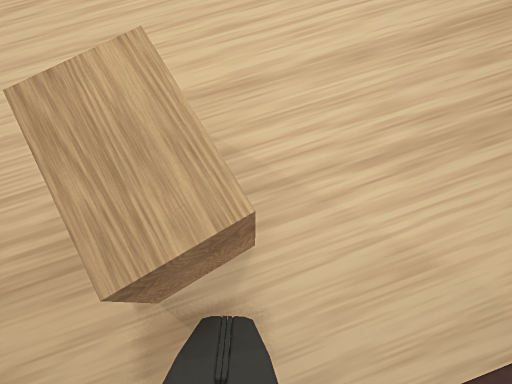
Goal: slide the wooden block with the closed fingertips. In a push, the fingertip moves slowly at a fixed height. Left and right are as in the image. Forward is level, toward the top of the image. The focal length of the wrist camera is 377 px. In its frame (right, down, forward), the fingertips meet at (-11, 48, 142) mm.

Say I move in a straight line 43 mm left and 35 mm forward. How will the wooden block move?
It slides, and turns clockwise by about 25° (seen from above).
